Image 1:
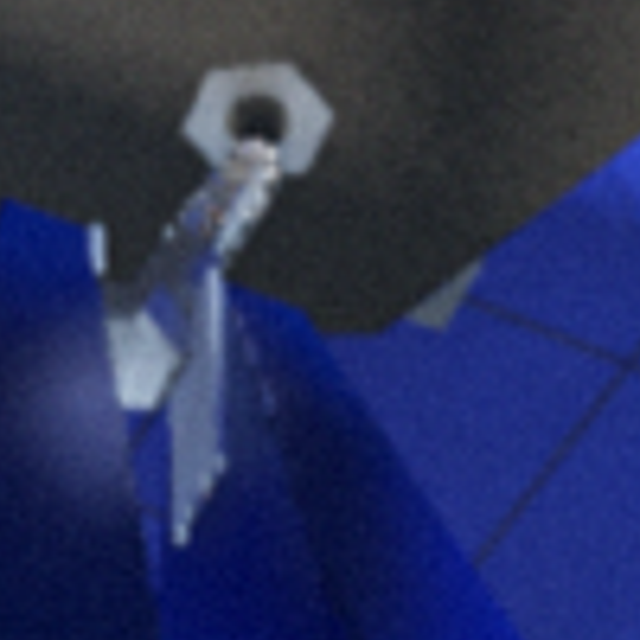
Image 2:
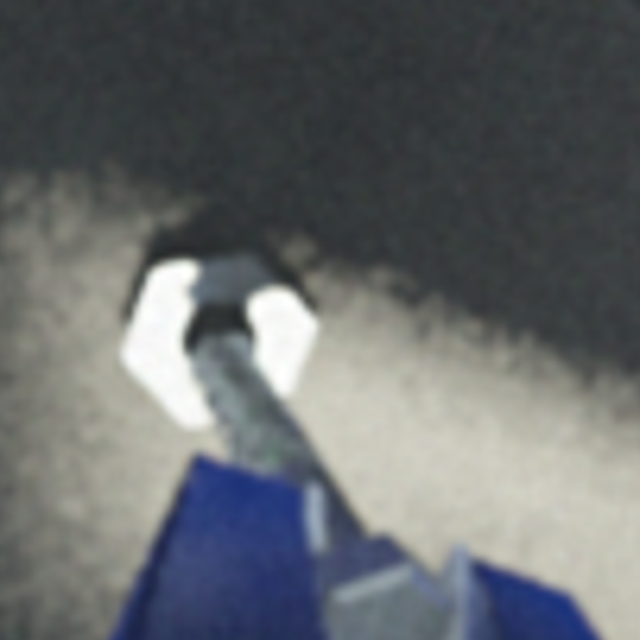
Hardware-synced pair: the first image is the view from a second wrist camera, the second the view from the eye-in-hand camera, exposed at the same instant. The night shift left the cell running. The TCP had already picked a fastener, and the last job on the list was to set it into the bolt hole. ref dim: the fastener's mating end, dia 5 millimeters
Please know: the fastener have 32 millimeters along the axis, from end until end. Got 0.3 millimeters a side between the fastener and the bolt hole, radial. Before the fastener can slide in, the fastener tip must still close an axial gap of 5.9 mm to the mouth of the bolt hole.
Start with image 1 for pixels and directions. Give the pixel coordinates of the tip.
(254, 167)

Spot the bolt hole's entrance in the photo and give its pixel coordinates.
(257, 122)

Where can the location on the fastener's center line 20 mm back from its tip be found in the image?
(174, 281)

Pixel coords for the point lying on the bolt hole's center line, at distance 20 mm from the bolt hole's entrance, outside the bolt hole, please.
(256, 267)

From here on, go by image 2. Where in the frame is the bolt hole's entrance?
(219, 340)

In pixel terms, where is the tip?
(221, 366)

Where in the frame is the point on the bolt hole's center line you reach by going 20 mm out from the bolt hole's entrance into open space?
(214, 460)

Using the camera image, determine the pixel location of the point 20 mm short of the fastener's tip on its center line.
(317, 527)

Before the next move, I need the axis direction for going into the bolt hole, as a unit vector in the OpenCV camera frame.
[-0.04, -0.37, 0.93]

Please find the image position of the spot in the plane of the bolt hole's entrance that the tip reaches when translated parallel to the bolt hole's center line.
(222, 333)

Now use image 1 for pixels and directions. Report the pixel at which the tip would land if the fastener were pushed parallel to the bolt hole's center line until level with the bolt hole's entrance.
(255, 127)

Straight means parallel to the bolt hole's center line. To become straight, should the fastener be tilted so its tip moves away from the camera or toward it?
It should be tilted so its tip moves toward the camera.

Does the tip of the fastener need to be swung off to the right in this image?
No.

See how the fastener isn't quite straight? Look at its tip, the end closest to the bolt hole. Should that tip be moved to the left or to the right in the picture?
Left

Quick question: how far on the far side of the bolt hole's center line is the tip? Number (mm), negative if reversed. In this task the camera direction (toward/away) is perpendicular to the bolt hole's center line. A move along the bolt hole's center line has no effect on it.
0
